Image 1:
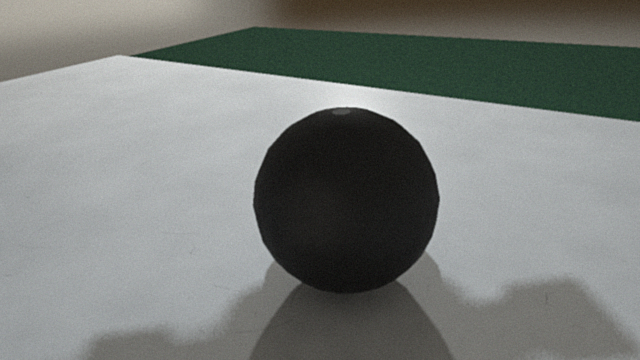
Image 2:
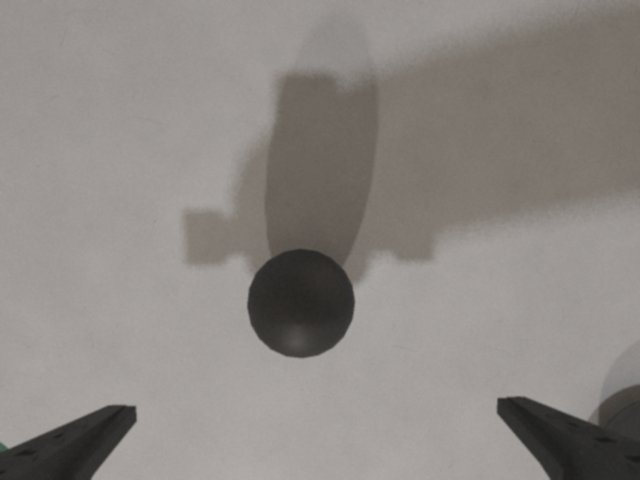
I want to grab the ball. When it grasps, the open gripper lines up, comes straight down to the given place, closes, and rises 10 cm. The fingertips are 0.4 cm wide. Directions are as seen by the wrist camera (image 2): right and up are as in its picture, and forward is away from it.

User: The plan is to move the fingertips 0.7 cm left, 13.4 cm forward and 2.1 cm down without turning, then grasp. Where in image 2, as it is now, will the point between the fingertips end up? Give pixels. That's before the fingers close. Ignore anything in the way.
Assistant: (307, 343)

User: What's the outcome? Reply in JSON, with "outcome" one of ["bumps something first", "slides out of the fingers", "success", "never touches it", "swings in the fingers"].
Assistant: {"outcome": "slides out of the fingers"}
